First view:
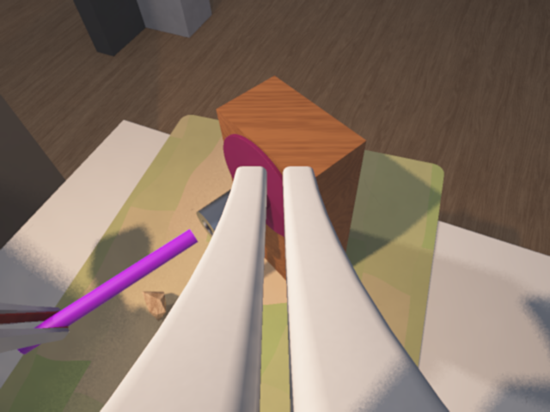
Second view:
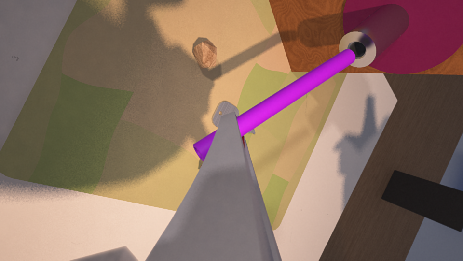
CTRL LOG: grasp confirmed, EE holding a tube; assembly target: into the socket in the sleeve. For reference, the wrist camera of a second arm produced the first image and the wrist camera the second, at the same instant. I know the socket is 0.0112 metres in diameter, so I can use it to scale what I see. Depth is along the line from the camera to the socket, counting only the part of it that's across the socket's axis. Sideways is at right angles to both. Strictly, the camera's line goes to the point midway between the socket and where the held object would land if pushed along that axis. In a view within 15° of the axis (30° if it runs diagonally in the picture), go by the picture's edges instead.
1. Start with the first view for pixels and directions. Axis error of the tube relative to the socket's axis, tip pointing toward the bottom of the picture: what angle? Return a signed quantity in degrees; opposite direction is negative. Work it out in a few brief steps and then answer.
Tip at [193, 235]
50 mm back along its center line: [124, 279]
If it were straight, that would be at [125, 282]
The difference has a component of 2.6 px toward the top of the picture
At about 1.63 px/mm, that's 2.6 / 1.63 = 1.6 mm
Its back end leans asin(1.6 / 50) = 2° that way, so its tip points toward the bottom of the picture
So: 2
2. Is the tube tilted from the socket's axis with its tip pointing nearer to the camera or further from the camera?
nearer
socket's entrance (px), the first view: [207, 227]
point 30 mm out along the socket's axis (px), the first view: [168, 254]
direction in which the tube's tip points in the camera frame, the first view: [0.81, -0.53, 0.25]
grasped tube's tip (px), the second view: [348, 56]
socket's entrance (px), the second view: [356, 50]
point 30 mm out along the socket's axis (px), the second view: [329, 72]
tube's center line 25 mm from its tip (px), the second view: [322, 73]
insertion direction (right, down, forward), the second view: [0.73, -0.59, 0.34]
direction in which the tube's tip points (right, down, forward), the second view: [0.80, -0.51, 0.33]
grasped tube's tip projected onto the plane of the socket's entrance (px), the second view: [356, 49]
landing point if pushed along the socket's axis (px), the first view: [206, 226]
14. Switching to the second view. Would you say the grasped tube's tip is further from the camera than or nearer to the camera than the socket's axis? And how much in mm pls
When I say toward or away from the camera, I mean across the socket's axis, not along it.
0.8 mm nearer
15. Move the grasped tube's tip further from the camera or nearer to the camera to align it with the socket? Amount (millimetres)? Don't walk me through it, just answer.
0.8 mm further
